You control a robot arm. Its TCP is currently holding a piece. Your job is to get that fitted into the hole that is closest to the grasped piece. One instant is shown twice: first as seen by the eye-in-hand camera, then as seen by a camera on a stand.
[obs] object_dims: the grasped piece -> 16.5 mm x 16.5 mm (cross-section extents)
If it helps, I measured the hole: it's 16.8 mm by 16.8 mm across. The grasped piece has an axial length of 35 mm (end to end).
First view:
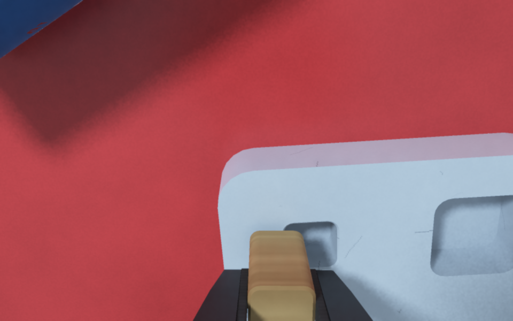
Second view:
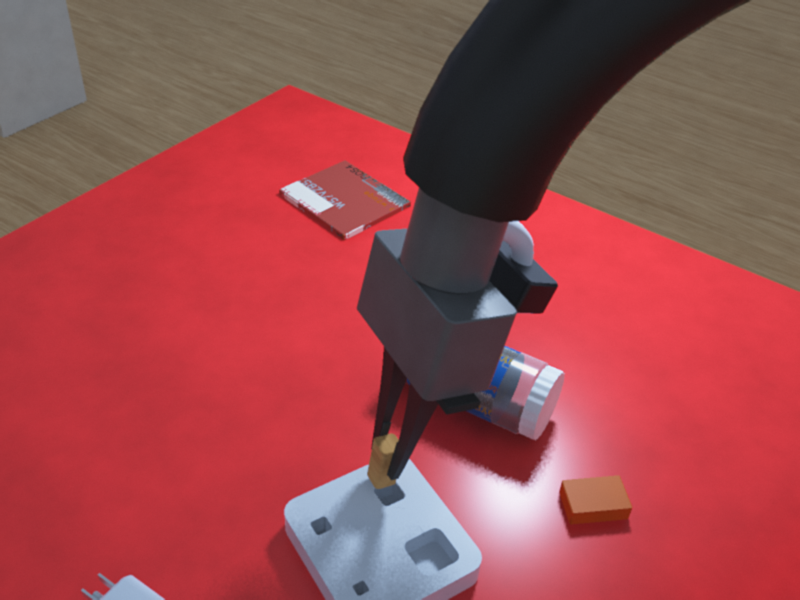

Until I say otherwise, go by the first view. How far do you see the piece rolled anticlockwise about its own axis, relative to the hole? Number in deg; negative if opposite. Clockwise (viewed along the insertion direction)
-4
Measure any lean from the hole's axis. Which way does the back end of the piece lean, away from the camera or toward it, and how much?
Toward the camera, 8 degrees.
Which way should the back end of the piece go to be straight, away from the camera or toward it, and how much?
Away from the camera, 8 degrees.
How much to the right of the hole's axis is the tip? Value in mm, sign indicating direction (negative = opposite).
-11
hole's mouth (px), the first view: (311, 246)
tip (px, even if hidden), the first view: (276, 254)
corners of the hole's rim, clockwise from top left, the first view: (283, 225), (337, 221), (337, 267), (285, 270)
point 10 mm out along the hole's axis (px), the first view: (314, 264)
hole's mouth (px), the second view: (389, 493)
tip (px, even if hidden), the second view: (381, 478)
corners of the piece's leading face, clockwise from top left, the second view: (366, 473), (385, 468), (395, 483), (376, 489)
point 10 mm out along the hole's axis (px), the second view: (390, 483)
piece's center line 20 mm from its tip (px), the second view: (385, 458)
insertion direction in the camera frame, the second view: [-0.04, 0.76, 0.65]
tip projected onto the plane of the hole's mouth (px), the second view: (381, 481)
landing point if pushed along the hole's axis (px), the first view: (275, 248)
